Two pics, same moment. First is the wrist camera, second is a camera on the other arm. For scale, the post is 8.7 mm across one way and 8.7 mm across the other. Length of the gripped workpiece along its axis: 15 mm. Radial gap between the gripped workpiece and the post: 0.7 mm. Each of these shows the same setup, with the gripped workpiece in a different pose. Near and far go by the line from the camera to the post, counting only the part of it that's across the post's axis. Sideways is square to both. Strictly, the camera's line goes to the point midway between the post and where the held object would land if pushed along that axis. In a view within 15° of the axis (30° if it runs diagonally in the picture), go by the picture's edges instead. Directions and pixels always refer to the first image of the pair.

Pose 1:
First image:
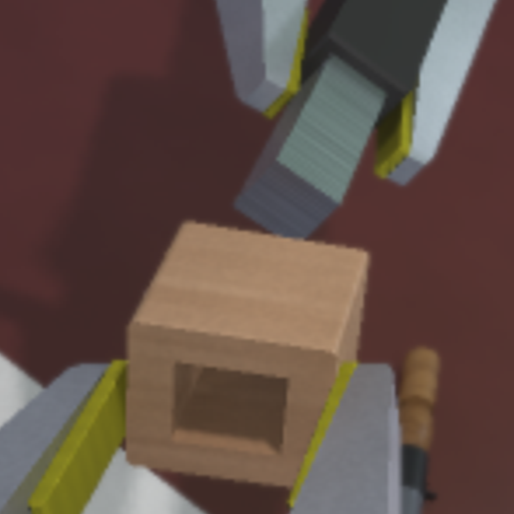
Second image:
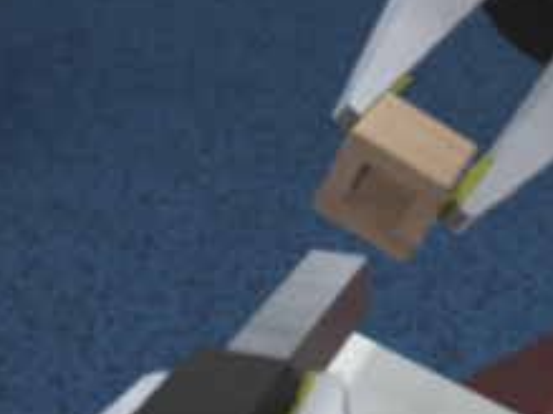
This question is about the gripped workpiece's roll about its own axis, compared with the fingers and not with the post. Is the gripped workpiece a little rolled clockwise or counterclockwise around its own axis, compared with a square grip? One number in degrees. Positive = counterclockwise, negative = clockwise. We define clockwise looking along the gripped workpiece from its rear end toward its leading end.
-13.1

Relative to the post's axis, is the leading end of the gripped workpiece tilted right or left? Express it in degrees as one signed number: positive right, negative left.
-1.9

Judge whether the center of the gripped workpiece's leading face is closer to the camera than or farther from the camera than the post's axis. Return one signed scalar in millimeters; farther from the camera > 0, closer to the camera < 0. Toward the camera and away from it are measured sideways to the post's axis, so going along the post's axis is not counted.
-2
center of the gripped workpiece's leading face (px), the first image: [271, 304]
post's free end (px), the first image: [286, 205]
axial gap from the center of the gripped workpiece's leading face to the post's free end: 18 mm

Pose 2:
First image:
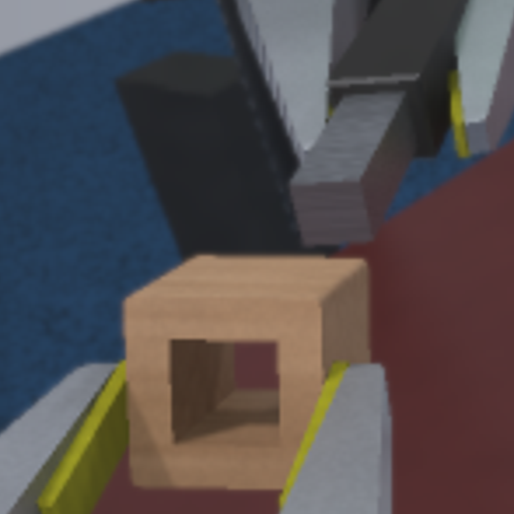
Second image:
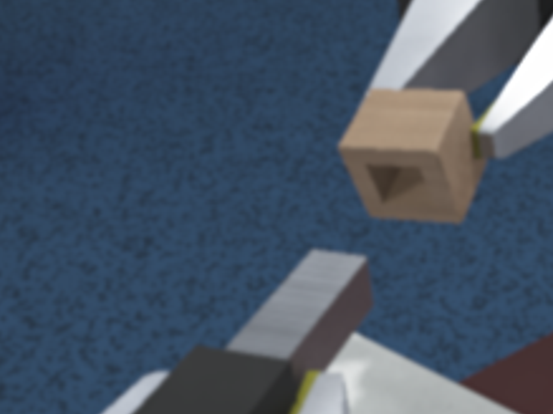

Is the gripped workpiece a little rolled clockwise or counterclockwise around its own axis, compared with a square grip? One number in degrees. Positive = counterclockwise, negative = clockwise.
-0.3

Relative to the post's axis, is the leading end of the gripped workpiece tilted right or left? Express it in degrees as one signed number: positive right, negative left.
9.9

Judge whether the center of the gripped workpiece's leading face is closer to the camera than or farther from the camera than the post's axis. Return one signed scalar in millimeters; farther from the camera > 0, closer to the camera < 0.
-2
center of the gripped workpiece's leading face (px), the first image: [282, 343]
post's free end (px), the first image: [331, 213]
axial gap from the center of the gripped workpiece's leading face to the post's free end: 27 mm
